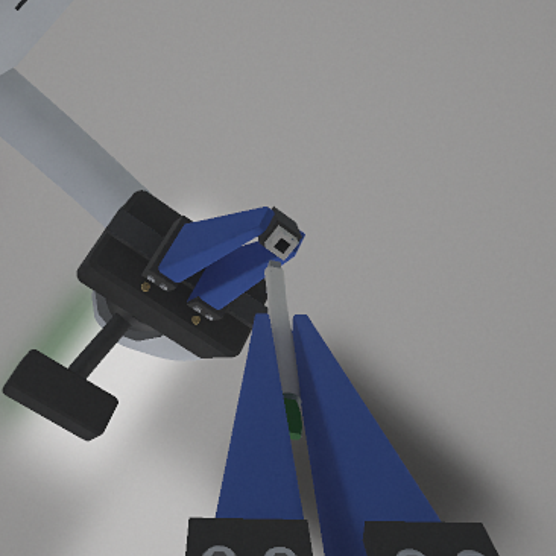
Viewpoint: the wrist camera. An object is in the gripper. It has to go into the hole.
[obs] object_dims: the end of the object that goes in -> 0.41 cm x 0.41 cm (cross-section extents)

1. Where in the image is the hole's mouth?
(282, 245)
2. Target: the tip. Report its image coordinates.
(273, 265)
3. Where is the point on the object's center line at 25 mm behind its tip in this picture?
(278, 308)
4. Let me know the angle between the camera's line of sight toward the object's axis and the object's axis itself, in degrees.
34 deg
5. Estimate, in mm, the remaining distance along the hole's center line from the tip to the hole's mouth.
8.1 mm
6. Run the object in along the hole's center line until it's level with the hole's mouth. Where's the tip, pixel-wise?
(271, 256)
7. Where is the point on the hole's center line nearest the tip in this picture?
(284, 253)
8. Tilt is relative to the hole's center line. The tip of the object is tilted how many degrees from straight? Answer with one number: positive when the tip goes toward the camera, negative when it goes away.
+10°
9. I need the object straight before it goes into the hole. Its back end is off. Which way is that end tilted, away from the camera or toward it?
Away from the camera.
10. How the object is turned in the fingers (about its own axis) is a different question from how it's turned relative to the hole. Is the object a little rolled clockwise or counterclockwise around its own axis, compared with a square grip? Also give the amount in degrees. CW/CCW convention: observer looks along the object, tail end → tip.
Can't tell exactly from this view: probably between 30 deg clockwise and 5 deg counterclockwise. I'd look again from closer, or from another side.
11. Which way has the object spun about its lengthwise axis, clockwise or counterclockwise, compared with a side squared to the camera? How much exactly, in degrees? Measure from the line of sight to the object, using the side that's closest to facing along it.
Hard to tell from this view: probably between 24 deg clockwise and 11 deg counterclockwise. I'd look again from closer, or from another side.
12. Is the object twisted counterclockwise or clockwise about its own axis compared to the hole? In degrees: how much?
Unclear from this view: somewhere between 9 deg counterclockwise and 44 deg counterclockwise. A closer look or another angle would help.
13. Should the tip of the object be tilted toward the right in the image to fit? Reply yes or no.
no
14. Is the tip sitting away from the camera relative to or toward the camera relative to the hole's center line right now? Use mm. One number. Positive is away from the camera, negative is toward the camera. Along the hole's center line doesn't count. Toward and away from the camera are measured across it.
3.2
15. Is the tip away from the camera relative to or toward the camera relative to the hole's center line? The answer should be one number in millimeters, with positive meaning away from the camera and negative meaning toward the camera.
3.2
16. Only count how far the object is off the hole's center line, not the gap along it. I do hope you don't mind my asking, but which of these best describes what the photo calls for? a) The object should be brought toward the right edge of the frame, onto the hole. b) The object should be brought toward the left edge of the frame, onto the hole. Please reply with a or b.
a
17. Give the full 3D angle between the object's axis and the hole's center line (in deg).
11 deg
